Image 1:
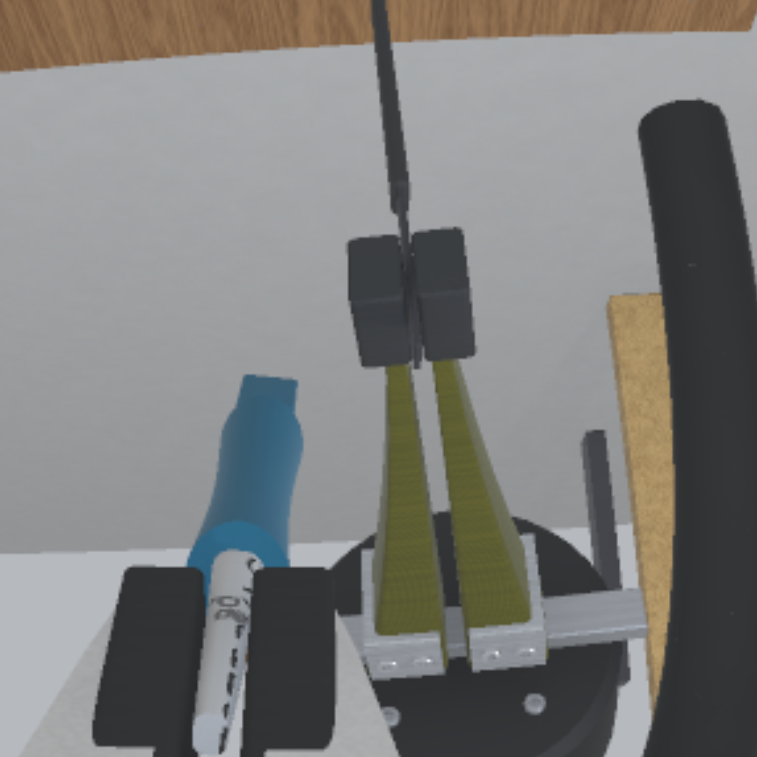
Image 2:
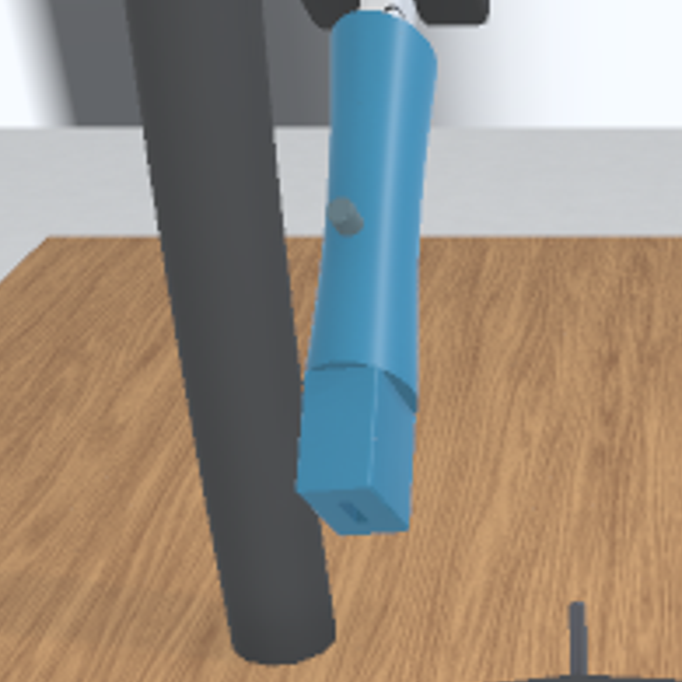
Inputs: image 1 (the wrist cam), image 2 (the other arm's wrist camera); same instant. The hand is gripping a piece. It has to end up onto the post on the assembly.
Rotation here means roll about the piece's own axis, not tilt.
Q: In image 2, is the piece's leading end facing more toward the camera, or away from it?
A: toward

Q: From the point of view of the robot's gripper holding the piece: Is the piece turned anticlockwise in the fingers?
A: no
